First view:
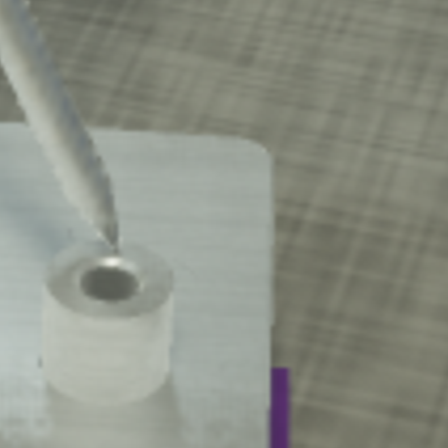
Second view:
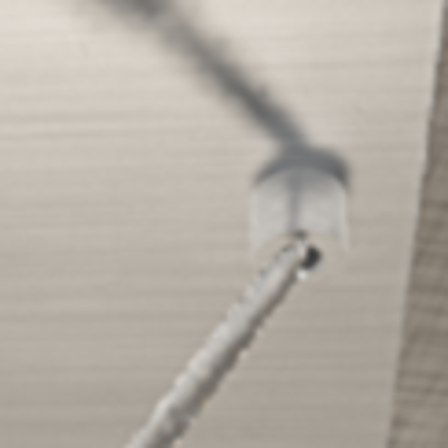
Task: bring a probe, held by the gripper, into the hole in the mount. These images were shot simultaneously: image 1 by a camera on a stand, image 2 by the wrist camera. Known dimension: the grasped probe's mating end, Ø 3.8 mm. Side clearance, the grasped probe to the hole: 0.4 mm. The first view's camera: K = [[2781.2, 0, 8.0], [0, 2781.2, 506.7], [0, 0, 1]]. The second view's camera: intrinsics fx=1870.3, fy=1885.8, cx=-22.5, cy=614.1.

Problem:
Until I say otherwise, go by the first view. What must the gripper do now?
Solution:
Swing the probe's tail end 27° right and 13° towards the camera, pivoting on its tip. Shift the probe 0.5 mm left and 3.4 mm towards the camera. Then slide it straight in.

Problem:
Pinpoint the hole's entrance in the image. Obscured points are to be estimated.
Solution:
(109, 279)

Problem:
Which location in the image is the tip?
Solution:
(117, 249)

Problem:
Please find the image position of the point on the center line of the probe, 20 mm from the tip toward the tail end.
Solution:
(11, 27)

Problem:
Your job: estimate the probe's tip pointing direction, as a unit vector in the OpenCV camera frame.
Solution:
[0.42, 0.80, 0.43]

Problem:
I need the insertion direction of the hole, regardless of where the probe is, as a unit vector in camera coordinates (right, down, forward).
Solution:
[-0.02, 0.74, 0.68]

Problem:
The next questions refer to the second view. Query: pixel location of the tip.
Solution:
(305, 242)

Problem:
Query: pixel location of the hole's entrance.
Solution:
(299, 261)

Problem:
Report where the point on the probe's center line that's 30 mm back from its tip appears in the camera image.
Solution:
(172, 417)

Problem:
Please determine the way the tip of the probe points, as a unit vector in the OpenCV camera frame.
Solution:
[0.52, -0.67, 0.52]

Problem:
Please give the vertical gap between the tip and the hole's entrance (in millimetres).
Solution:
0.3 mm

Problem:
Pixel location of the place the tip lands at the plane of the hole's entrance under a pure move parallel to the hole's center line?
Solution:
(305, 240)

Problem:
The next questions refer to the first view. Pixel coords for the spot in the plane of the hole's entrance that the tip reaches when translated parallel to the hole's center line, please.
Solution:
(117, 252)

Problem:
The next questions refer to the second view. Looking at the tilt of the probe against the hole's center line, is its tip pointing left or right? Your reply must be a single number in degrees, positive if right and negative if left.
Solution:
26
